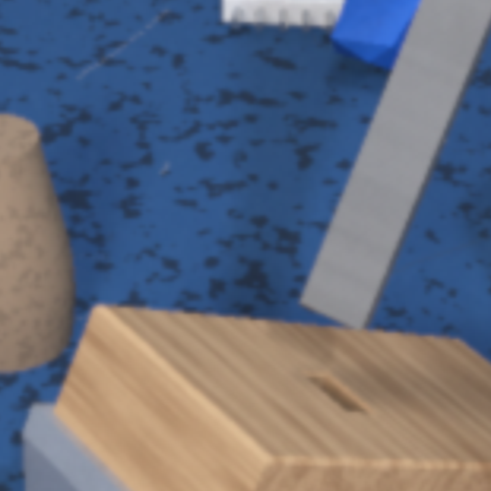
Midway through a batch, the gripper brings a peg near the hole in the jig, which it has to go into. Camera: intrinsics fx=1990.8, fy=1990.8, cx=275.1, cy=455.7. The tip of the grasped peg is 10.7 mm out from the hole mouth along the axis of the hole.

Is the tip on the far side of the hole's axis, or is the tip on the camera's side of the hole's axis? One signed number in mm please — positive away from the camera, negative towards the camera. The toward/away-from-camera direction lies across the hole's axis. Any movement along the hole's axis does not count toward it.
-3.5

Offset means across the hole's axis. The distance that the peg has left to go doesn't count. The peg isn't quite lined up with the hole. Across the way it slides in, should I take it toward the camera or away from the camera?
away

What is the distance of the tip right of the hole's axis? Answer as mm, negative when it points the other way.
-4.6

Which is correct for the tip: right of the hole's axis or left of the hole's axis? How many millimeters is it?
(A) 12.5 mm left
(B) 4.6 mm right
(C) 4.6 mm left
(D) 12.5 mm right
C

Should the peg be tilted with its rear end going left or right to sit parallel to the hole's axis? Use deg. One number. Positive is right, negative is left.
+1

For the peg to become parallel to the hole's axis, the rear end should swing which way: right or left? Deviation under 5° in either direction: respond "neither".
neither

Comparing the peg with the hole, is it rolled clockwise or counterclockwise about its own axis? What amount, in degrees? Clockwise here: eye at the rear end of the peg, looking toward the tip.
Counterclockwise, 31°

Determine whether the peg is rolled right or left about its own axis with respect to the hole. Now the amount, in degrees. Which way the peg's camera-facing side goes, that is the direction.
Right, 31°
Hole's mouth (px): [337, 391]
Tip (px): [333, 316]
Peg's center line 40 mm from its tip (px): [449, 33]
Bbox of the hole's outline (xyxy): [303, 372, 372, 411]
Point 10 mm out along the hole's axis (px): [366, 328]
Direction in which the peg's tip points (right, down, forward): [-0.36, 0.88, 0.32]
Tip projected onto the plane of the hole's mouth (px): [303, 385]
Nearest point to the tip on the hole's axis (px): [368, 323]
